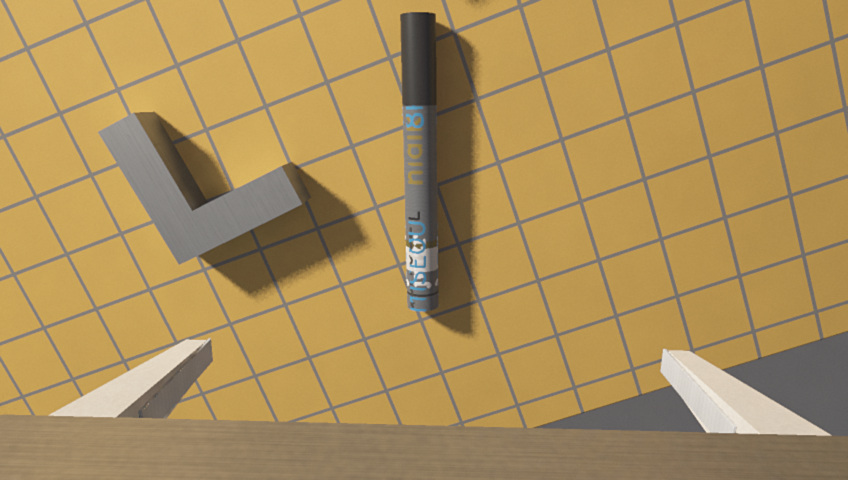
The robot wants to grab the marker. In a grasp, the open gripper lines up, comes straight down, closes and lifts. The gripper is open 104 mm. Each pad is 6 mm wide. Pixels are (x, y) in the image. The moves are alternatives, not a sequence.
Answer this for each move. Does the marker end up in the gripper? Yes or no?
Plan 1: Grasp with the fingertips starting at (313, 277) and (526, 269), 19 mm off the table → No
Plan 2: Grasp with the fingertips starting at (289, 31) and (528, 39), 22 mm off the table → No
